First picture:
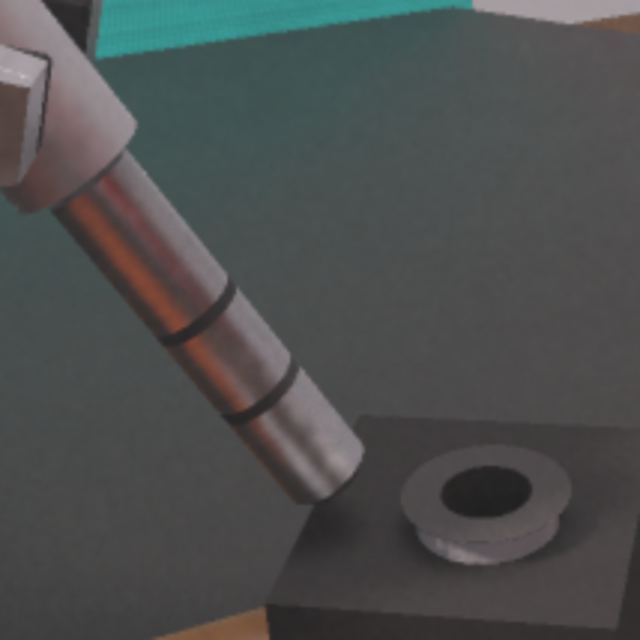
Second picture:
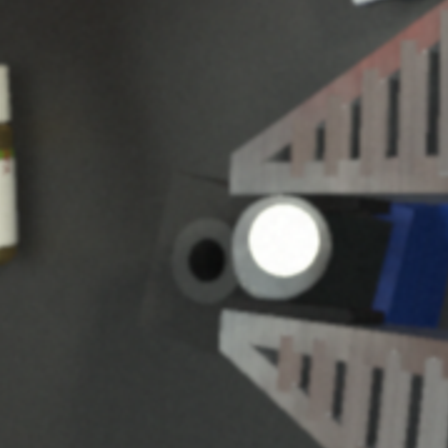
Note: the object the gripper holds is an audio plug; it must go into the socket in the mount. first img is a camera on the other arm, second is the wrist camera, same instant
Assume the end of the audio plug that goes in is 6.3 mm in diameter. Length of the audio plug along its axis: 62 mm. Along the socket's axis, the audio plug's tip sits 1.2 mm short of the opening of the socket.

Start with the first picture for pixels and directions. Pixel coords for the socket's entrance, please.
(486, 492)
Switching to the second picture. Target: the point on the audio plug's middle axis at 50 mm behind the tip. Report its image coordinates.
(279, 248)
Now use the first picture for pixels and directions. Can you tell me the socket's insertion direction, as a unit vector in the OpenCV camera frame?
[0.07, 0.94, 0.34]
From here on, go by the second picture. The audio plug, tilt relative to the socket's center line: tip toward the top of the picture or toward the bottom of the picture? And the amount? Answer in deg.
down, 3 degrees
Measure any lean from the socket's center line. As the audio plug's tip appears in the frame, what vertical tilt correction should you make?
Tip tilted up
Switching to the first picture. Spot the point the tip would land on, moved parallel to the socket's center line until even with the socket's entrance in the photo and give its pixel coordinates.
(335, 494)
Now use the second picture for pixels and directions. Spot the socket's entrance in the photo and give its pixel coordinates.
(207, 260)
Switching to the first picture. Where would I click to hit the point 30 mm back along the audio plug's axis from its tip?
(76, 165)
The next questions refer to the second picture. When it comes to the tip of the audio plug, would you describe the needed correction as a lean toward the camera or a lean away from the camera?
Toward
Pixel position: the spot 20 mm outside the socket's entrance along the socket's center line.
(132, 256)
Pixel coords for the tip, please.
(268, 271)
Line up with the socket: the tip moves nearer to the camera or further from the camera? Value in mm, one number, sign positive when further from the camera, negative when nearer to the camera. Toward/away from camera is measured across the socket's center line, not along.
+10.9
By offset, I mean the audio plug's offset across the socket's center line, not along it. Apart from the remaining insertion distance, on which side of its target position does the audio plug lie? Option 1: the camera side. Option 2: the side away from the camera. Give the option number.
1
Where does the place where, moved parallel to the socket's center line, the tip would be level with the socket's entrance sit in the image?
(272, 271)
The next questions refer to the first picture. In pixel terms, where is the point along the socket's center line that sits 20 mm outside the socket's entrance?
(466, 238)
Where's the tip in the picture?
(333, 480)
